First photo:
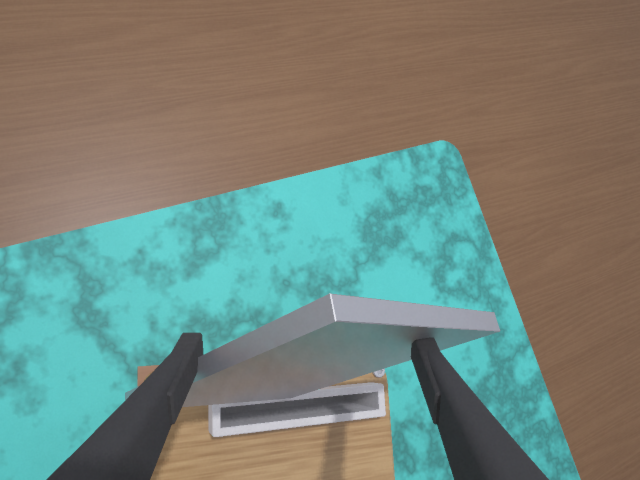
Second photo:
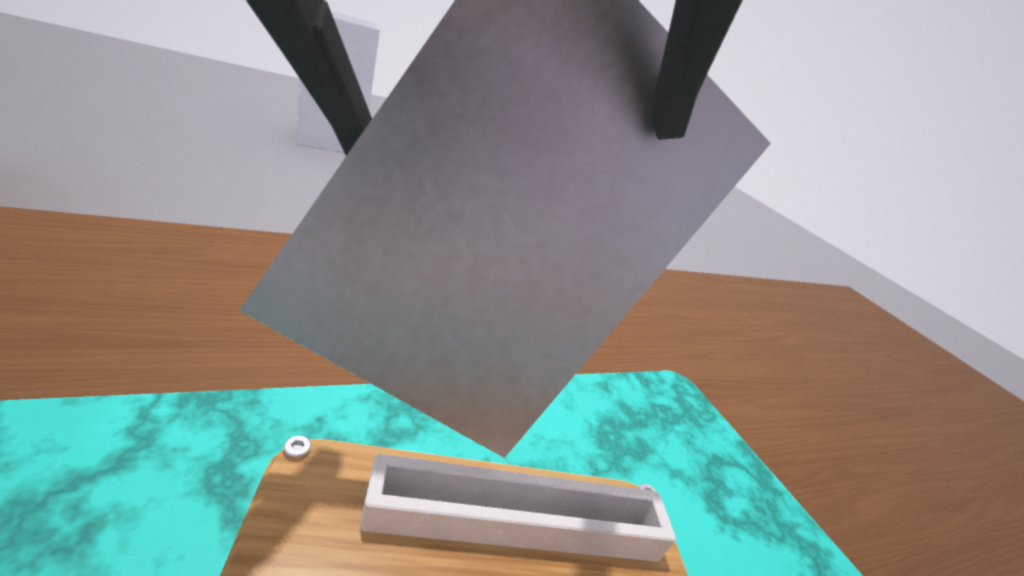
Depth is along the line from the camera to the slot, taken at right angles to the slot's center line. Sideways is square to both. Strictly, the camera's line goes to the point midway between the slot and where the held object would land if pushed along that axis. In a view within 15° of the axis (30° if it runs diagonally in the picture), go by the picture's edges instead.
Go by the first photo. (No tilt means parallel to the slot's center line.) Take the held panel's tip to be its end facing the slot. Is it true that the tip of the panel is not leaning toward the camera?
No

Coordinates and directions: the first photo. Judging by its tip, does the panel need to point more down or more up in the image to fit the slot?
up

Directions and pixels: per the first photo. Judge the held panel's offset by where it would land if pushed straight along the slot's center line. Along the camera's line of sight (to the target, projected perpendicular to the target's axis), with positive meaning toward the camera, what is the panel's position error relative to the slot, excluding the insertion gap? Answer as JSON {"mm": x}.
{"mm": 39.1}

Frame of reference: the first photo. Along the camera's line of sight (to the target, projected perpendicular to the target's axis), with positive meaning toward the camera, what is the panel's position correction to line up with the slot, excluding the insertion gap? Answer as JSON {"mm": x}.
{"mm": -39.1}
